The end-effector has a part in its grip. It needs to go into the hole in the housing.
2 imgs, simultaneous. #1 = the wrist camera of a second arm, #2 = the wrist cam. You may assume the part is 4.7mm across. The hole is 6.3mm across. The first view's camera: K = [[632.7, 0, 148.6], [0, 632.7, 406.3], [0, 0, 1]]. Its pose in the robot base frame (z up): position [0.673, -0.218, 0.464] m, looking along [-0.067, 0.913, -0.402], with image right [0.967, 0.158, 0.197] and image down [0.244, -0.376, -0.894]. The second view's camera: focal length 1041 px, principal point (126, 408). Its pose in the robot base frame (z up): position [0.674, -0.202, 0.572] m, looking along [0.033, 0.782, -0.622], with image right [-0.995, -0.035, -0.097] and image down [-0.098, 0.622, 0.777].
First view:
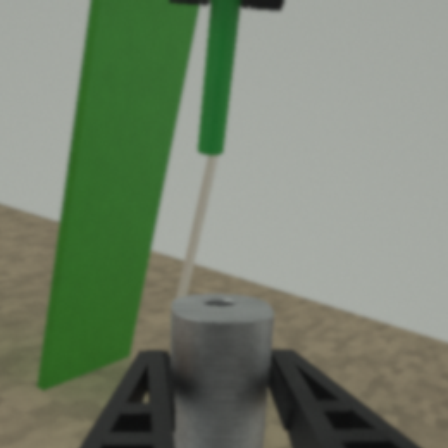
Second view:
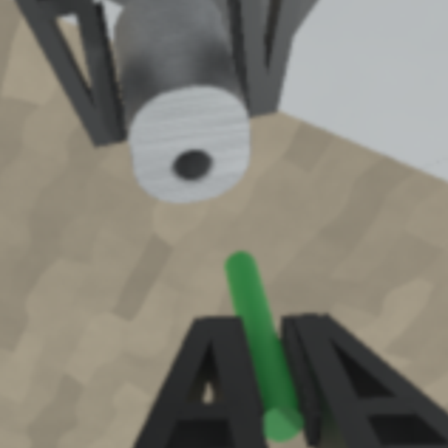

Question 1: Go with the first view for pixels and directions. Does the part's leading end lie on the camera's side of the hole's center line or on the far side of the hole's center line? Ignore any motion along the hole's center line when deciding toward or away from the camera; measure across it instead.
camera's side
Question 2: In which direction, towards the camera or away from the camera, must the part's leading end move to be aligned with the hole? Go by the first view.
away
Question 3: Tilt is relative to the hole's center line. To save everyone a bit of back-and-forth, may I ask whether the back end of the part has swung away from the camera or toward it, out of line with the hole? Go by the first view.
Toward
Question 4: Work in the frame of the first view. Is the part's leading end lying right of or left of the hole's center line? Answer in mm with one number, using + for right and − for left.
-3.0
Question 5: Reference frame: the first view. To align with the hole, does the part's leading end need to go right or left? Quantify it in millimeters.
right, 3.0 mm
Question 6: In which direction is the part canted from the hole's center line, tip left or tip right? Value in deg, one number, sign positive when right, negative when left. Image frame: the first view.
-4
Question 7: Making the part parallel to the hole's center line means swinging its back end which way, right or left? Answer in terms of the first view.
left
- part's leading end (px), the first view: (210, 150)
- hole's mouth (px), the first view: (219, 302)
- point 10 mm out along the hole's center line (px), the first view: (222, 250)
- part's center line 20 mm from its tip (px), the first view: (223, 20)
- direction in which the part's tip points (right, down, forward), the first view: [-0.04, 0.74, 0.67]
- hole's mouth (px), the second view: (192, 167)
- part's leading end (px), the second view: (240, 265)
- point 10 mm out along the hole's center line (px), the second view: (201, 207)
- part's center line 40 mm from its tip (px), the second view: (279, 416)
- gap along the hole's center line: 27.8 mm
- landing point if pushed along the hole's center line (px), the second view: (211, 145)
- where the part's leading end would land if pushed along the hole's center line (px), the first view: (204, 306)
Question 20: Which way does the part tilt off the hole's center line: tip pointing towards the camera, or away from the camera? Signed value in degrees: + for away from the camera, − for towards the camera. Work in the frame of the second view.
20
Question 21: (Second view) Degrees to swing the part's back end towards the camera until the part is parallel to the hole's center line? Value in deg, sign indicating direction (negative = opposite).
-20
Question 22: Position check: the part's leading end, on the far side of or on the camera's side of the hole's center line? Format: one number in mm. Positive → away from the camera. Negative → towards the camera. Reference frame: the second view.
-3.2
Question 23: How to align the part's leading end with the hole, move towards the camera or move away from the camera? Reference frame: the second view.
away
